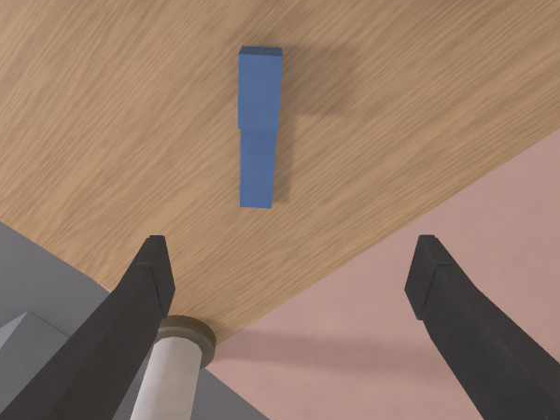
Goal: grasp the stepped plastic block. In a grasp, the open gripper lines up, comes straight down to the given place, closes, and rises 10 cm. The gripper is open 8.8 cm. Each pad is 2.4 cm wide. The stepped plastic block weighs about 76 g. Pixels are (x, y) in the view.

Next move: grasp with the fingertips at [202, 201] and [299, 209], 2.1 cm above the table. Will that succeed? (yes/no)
no
